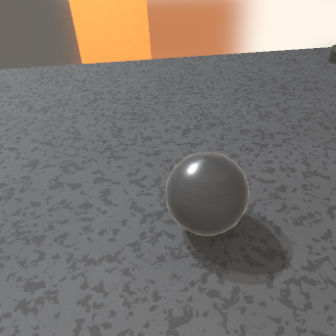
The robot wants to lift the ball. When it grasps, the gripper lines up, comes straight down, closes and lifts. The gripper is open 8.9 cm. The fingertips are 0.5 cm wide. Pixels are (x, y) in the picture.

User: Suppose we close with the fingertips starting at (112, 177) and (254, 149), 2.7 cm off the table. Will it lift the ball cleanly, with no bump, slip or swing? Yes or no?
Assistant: No
